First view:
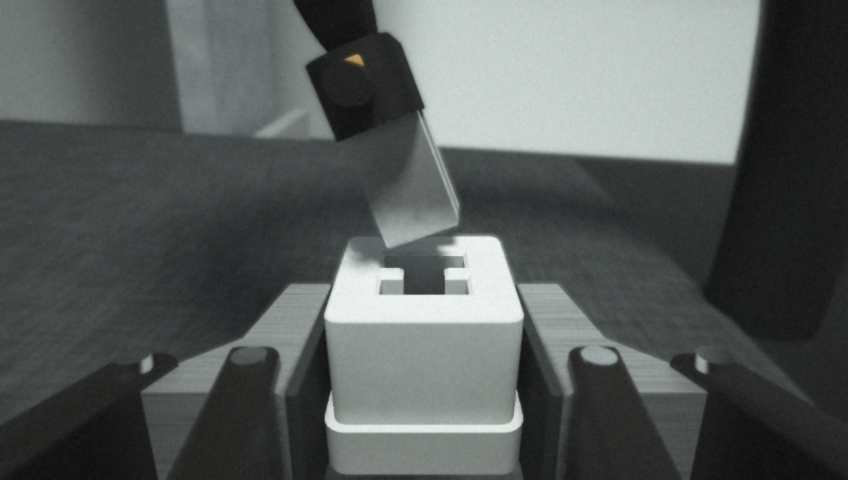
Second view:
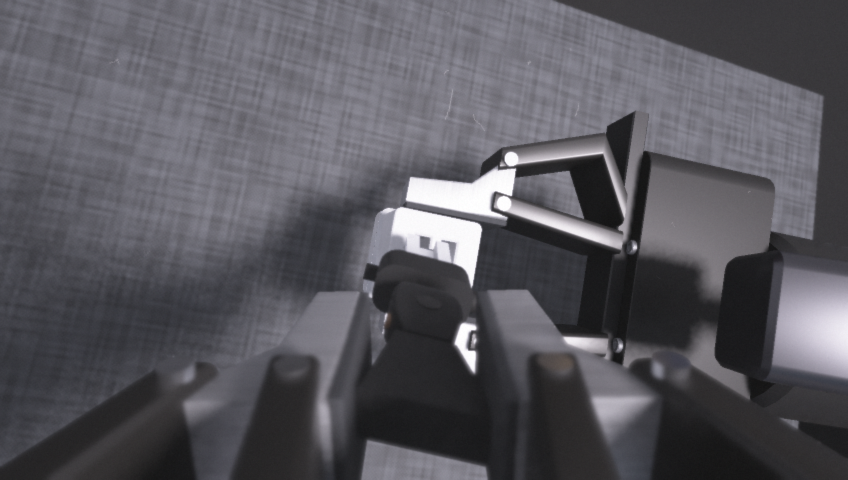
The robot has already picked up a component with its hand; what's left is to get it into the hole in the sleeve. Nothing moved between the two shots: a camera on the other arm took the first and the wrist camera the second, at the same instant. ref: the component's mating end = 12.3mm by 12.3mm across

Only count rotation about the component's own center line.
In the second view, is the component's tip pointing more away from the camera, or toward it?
Away

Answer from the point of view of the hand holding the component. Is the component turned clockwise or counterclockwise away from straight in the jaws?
Clockwise

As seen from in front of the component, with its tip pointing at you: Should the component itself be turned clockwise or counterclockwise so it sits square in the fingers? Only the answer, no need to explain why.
Clockwise

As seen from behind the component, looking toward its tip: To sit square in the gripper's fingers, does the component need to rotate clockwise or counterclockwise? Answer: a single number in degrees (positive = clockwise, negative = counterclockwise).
-16

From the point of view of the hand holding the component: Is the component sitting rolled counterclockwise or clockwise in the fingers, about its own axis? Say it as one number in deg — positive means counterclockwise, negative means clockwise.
-16
